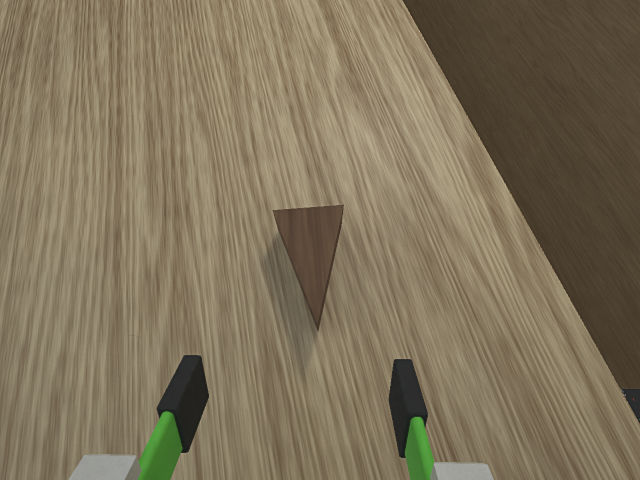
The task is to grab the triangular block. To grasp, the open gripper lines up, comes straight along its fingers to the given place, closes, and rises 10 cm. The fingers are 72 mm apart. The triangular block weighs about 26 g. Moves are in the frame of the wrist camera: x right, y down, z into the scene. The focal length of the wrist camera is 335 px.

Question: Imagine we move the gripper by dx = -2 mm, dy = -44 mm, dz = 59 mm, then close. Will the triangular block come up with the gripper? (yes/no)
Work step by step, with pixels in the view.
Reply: Open fingertips: (237, 255) and (365, 257)
Their height above the table: 30 mm
Way in: clear.
The fingers overlap it by 9 mm from their tips.
Width at the pads: 20 mm
Once gripped, the pads press on it about 20° from head-on.
Weight: about 26 g
Center of mass: (311, 251)
The pads can hold that.
Answer: yes
